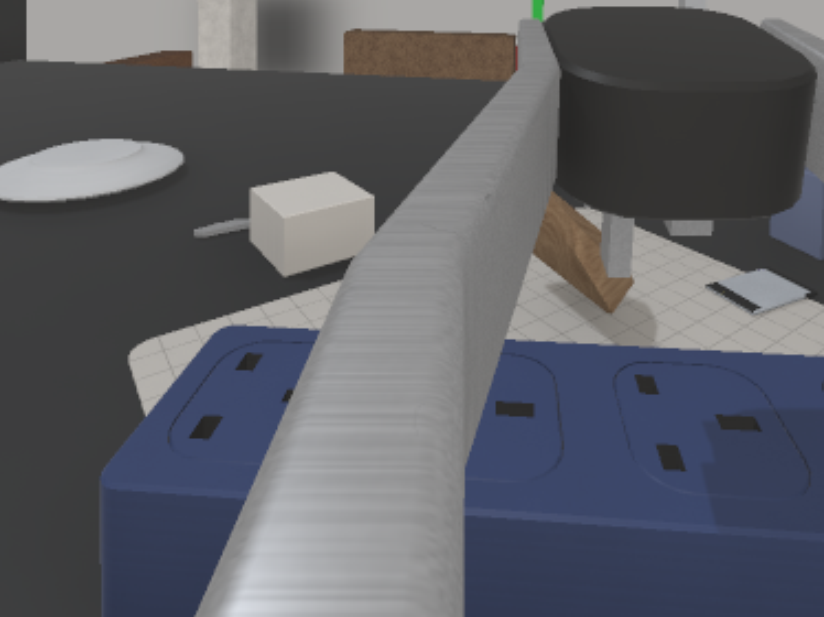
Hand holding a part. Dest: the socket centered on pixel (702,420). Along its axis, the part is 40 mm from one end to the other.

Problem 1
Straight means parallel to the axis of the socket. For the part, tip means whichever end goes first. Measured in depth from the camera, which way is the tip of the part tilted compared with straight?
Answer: Away from the camera
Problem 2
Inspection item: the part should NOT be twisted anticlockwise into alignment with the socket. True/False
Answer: True
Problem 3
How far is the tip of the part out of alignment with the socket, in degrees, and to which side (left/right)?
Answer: 3 degrees, left
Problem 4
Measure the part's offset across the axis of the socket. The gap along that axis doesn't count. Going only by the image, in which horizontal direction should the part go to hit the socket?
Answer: Rightward
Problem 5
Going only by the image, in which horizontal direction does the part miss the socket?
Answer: Leftward
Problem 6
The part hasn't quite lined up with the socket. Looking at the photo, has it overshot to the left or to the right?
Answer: It has overshot to the left.
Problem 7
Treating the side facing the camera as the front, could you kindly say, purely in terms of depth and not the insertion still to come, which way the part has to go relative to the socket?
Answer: Toward the back
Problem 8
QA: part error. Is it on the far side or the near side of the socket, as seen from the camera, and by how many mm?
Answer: Near side, 14.0 mm
